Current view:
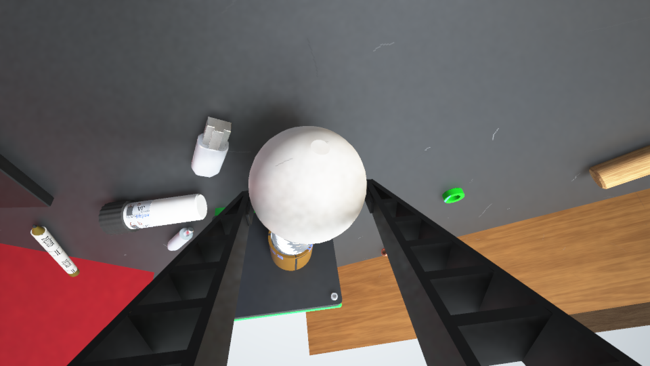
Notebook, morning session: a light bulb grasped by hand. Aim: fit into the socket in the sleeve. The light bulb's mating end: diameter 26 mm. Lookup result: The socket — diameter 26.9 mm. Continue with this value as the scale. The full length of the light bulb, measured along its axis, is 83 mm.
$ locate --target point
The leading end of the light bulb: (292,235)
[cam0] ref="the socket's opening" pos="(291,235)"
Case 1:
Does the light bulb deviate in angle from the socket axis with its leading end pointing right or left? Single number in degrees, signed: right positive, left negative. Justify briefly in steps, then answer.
Leading end at (292,235)
50 mm back along its center line: (305,193)
If it were straight, that would be at (292,194)
The difference has a component of 13.4 px right
At about 2.16 px/mm, that's 13.4 / 2.16 = 6.2 mm
Its back end leans asin(6.2 / 50) = 7° that way, so its leading end points left
Answer: -7

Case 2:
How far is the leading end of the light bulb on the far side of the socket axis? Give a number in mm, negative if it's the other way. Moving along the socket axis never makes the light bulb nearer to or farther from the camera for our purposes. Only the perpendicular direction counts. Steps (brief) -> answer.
Leading end at (292,235), socket at (291,235)
Gap along the axis ≈ 11.1 mm
Pushed straight in, it lands at (292,241)
Its miss has a component of 6.4 px to the near side
Scale that way ≈ 1.45 px/mm
Offset = 6.4 / 1.45 = 4.4 mm
Answer: -4.4

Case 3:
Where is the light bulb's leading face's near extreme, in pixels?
(292,253)

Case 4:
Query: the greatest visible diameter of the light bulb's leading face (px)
38 px

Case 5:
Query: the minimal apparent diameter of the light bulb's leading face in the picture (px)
35 px

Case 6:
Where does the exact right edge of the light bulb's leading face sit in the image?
(310,235)

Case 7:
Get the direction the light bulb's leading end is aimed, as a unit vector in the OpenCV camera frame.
[-0.23, 0.55, 0.80]
